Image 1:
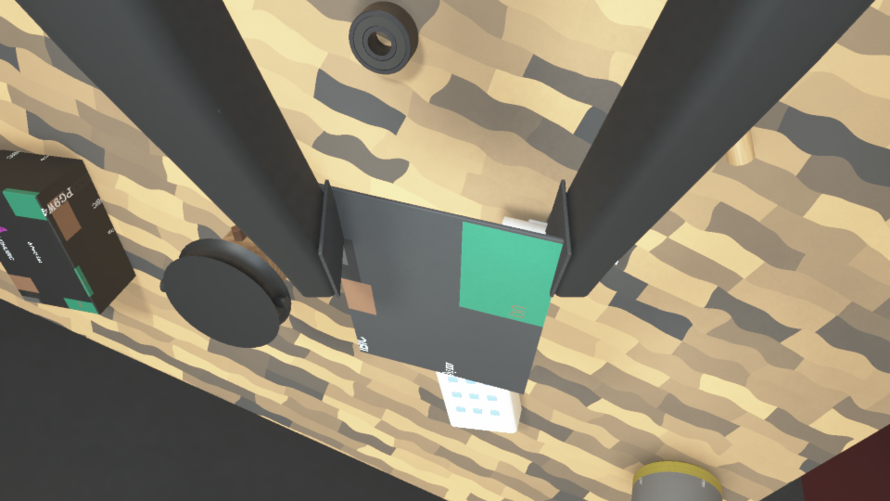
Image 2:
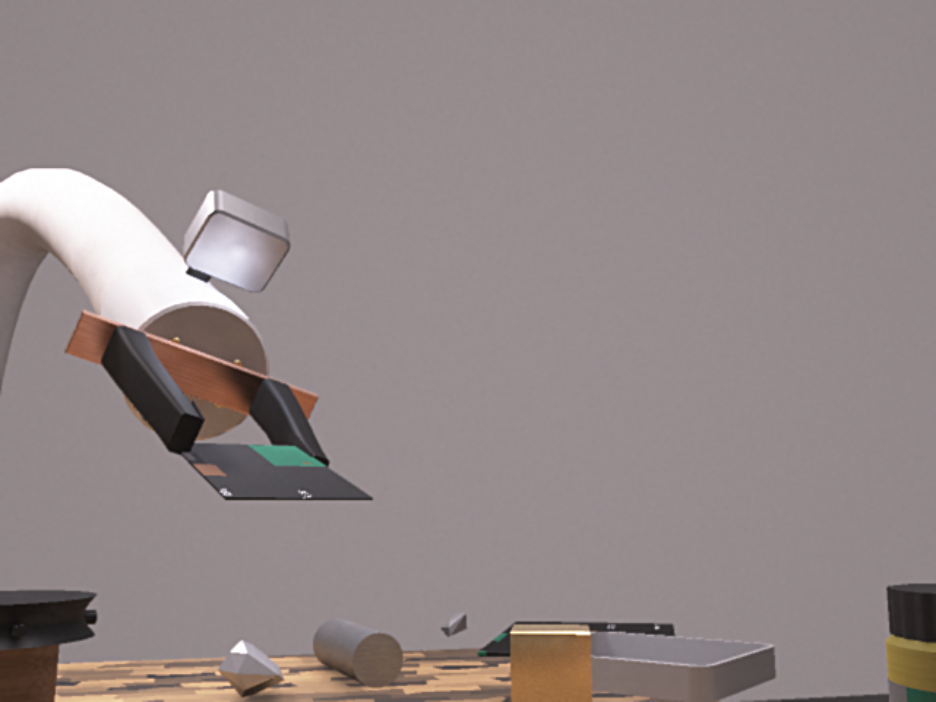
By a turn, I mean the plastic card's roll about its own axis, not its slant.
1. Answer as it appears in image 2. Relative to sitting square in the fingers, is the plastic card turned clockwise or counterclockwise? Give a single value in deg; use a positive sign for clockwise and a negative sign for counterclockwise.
-16
